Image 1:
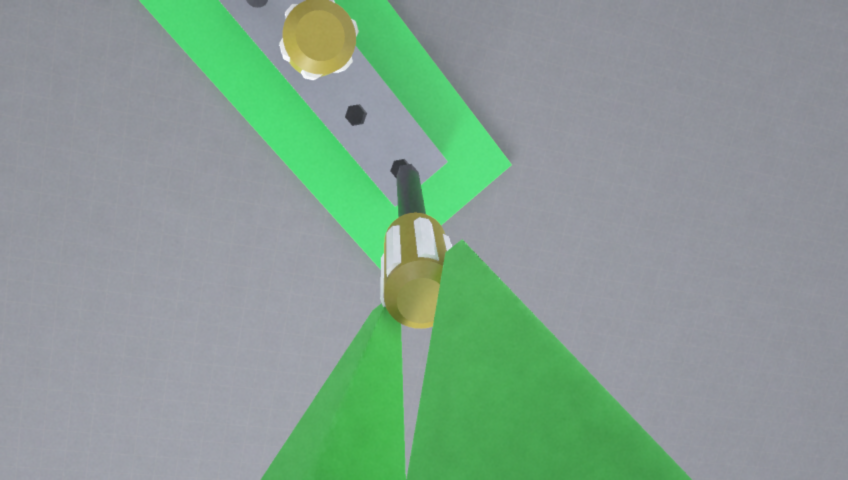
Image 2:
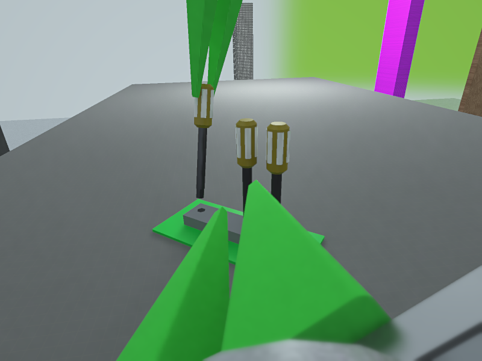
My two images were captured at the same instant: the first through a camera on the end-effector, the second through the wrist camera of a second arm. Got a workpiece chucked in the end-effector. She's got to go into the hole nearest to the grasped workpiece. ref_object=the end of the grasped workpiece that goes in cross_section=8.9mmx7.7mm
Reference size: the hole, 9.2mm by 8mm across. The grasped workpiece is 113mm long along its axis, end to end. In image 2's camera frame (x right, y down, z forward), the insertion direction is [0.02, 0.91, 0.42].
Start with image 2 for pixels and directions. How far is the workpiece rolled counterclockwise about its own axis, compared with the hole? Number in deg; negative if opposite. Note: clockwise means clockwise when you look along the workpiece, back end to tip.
2
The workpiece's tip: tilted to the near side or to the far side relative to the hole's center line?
near side
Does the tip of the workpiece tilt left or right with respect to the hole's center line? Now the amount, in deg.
7° left
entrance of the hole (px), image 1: (400, 169)
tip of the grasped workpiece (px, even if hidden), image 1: (407, 173)
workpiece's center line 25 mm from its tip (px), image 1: (409, 191)
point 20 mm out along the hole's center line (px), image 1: (409, 175)
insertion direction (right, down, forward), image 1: [-0.20, -0.22, 0.95]
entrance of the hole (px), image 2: (201, 210)
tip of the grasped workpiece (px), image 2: (200, 197)
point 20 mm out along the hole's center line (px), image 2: (199, 193)
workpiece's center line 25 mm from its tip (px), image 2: (201, 174)
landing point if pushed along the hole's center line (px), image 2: (201, 210)
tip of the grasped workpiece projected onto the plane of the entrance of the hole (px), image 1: (401, 169)
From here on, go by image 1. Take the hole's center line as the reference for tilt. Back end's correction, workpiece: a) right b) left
a
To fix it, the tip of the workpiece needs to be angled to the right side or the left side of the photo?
It needs to be angled to the left side.
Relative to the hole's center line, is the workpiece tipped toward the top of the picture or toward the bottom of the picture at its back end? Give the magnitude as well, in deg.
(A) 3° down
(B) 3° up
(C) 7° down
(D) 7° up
C
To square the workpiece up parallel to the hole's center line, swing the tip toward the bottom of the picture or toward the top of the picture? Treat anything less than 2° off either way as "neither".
down
